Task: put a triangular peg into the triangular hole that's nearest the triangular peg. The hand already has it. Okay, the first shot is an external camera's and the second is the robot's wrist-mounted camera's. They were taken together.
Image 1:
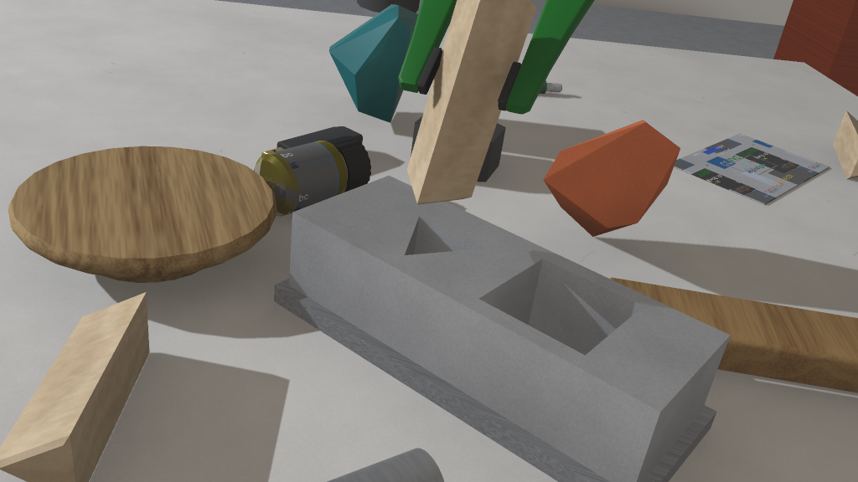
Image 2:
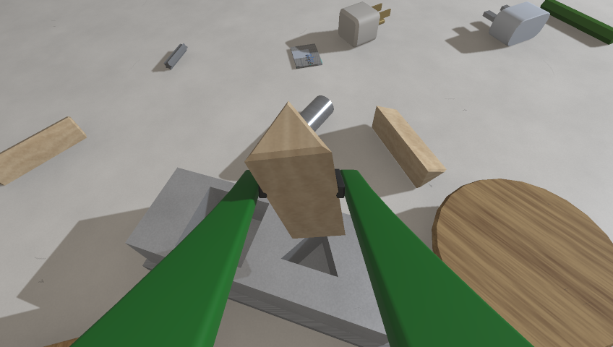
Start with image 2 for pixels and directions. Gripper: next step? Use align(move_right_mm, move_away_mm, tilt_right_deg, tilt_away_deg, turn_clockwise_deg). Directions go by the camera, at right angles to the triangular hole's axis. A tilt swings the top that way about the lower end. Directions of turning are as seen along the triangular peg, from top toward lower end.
align(-1.9, -5.7, 8, 4, 18)
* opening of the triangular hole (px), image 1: (436, 239)
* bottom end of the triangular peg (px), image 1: (430, 193)
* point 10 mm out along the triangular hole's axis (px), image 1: (440, 211)
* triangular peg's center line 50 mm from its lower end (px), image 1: (482, 31)
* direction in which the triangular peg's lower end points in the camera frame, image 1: [-0.27, 0.84, 0.46]
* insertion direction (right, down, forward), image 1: [-0.12, 0.87, 0.48]
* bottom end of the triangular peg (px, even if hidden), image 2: (318, 223)
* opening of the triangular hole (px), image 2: (313, 251)
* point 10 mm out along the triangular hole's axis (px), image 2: (313, 243)
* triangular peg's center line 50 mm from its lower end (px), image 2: (295, 157)
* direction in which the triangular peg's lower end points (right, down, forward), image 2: [0.18, 0.52, 0.84]
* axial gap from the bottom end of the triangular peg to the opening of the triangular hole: 17.8 mm
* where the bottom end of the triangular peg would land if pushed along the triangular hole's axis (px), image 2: (318, 239)
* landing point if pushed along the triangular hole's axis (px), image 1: (423, 245)
